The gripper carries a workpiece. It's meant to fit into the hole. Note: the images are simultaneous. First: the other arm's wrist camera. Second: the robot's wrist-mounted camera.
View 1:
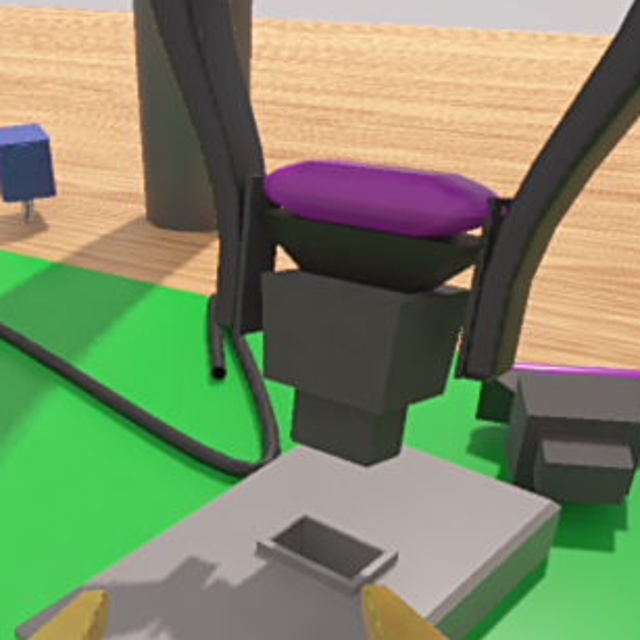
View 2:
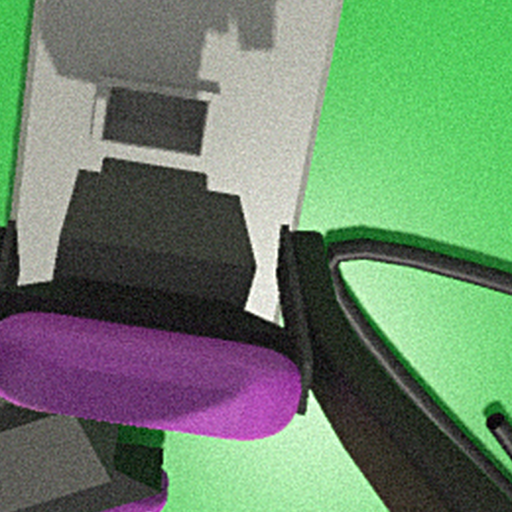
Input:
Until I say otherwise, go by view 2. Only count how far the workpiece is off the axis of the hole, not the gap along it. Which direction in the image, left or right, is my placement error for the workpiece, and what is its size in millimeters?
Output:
Right, 1 mm

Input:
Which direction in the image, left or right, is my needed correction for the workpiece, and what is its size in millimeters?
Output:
Left, 1 mm

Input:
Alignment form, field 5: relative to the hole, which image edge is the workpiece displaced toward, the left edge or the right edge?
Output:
Right edge

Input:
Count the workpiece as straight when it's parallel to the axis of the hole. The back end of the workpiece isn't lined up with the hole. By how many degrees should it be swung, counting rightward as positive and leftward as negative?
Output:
-3.6°

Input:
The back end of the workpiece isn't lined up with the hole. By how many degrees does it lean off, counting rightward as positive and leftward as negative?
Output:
+3.6°

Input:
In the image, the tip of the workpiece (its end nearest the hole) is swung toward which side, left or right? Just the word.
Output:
left

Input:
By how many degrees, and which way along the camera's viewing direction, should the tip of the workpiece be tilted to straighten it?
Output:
11.1° away from the camera

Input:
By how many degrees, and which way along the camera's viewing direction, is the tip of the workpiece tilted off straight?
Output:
11.1° toward the camera

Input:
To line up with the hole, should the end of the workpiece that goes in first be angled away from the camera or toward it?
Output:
away

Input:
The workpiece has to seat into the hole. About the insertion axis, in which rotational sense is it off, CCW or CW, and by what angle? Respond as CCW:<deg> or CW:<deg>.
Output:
CW:2.6

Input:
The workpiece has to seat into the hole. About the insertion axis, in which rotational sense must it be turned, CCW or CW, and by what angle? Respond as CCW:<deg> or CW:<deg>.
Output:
CCW:2.6

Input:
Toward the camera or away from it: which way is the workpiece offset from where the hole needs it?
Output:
Away

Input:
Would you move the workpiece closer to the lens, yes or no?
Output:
Yes

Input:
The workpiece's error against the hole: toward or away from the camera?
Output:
Away

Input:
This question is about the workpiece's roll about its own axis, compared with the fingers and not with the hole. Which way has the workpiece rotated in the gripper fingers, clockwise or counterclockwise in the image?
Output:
Clockwise

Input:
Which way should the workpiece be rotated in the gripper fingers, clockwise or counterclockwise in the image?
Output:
Counterclockwise
